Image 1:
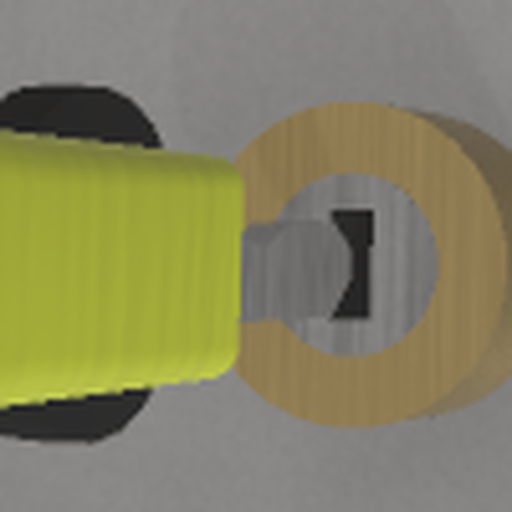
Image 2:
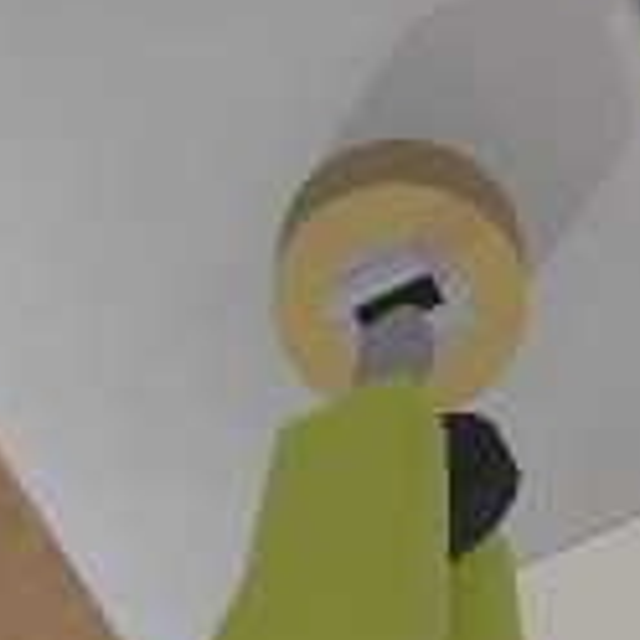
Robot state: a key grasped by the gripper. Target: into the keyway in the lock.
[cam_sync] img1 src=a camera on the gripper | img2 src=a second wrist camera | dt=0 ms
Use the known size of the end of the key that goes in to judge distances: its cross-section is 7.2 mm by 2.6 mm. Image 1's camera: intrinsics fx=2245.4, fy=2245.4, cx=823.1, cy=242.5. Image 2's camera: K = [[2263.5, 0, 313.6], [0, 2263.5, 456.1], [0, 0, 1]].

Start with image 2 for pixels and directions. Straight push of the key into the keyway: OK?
Yes. It's lined up and straight, so guide it straight in.
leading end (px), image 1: [332, 264]
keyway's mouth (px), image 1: [350, 264]
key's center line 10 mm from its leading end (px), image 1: [271, 264]
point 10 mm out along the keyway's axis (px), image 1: [292, 264]
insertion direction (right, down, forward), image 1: [0.18, 0.01, 0.98]
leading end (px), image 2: [399, 321]
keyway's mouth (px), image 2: [398, 305]
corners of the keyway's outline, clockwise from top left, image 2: [351, 308], [429, 272], [446, 301], [368, 338]
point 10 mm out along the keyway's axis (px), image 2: [397, 350]
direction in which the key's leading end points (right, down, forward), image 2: [0.05, -0.45, 0.89]
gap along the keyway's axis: 3.4 mm
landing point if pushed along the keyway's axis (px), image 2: [400, 306]
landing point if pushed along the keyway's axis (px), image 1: [352, 264]
